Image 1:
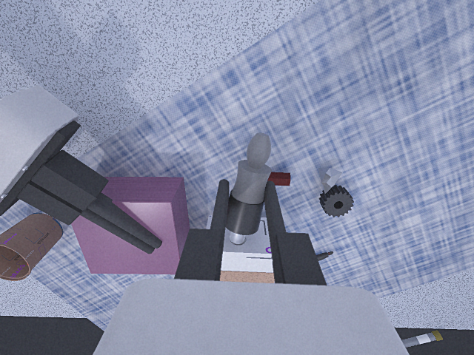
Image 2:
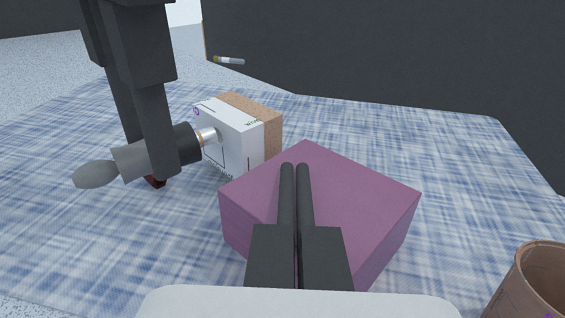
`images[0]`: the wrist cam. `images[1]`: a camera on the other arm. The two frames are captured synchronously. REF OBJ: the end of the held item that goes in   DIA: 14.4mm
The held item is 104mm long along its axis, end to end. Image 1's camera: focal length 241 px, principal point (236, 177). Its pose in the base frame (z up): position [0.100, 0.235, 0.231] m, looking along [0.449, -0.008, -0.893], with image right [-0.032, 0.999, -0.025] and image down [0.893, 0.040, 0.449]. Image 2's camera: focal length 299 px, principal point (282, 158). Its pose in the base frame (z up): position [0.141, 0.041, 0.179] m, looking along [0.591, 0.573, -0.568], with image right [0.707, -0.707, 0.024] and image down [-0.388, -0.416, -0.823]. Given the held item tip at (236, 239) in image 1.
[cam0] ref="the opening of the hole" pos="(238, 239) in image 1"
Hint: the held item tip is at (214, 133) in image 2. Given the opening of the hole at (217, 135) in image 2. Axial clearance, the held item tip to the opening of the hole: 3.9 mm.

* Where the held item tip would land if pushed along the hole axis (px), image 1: (236, 242)
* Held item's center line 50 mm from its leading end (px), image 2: (154, 154)
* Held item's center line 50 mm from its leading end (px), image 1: (247, 194)
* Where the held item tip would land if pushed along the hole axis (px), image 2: (218, 132)
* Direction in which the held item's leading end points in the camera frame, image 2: [0.81, -0.35, 0.46]
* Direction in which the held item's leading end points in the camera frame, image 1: [-0.20, 0.89, 0.40]
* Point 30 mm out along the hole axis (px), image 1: (239, 214)
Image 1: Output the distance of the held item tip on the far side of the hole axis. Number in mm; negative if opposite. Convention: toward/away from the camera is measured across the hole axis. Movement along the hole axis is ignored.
-4
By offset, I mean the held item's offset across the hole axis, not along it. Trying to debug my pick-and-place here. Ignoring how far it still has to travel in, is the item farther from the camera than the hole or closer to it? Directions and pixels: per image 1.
Closer
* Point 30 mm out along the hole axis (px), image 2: (186, 148)
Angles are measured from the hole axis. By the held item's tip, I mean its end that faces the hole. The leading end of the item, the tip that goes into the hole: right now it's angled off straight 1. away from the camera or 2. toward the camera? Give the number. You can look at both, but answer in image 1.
2
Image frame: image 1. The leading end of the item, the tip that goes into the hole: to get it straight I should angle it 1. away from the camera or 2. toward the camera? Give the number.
1
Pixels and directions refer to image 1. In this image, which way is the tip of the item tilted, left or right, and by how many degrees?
Left, 10 degrees
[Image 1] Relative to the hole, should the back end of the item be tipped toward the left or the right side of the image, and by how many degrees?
Toward the left side, 10 degrees
